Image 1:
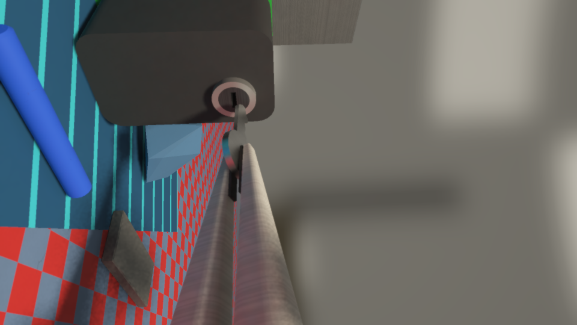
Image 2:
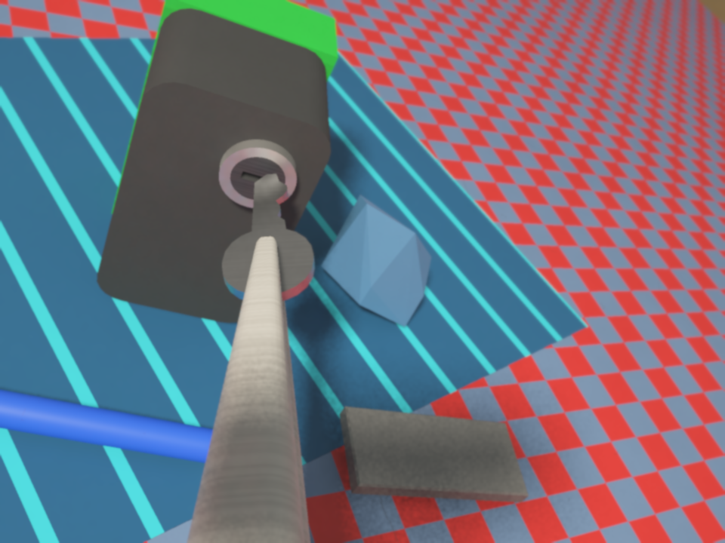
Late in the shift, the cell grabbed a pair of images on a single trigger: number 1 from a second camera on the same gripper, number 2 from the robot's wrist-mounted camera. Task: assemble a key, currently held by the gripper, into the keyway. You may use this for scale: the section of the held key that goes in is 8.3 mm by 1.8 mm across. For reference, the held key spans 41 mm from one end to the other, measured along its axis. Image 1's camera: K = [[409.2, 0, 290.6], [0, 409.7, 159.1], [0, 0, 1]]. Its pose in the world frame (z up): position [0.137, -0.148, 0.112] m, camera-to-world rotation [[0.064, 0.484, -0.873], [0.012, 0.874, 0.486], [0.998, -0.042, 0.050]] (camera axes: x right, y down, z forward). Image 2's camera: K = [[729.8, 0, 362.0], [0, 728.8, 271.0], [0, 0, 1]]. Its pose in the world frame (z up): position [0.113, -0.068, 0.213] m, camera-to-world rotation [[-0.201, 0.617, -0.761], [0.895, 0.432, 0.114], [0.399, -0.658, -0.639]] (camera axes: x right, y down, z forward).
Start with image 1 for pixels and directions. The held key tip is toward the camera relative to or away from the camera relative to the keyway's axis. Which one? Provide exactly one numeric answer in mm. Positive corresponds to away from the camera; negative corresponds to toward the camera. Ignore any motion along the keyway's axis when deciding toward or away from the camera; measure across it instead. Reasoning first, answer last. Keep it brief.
Image 1: leading end at (242, 107), keyway at (233, 100)
Image 2: leading end at (271, 176), keyway at (257, 179)
Let g be the gap along the axis, d the offset away from image 1's camera, and s the offset to the right in image 1
s ≈ 3.9 mm
In image 1 it looks 3.0 mm out along the axis: 0.61 g + 0.79 d - 0.01 s = 3.0
In image 2 it looks 3.5 mm across the axis (right is positive): 0.93 d + 0.37 s = 3.5
Solving: g = 2.1 mm, d = 2.2 mm
So: +2.2

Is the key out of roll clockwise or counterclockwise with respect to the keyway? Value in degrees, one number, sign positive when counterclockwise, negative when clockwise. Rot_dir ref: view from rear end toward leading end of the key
+26

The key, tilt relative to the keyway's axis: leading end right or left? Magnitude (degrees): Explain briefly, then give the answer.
Leading end at (242, 107)
30 mm back along its center line: (238, 153)
If it were straight, that would be at (240, 153)
The difference has a component of 1.9 px left
At about 2.47 px/mm, that's 1.9 / 2.47 = 0.8 mm
Its rear end leans asin(0.8 / 30) = 2° that way, so its leading end points right
So: Right, 2°
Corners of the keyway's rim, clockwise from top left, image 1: (230, 92), (235, 92), (237, 107), (232, 107)
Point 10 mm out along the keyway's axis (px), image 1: (233, 114)
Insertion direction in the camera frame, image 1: [-0.06, -0.72, 0.70]
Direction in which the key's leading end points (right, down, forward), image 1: [-0.04, -0.72, 0.69]
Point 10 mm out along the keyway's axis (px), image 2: (256, 204)
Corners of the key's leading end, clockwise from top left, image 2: (266, 174), (276, 173), (277, 179), (267, 180)
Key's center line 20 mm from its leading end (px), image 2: (269, 231)
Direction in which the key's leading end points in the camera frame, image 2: [-0.06, -0.73, 0.68]
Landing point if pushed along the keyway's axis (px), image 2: (272, 171)
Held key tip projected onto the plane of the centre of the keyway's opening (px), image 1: (242, 104)
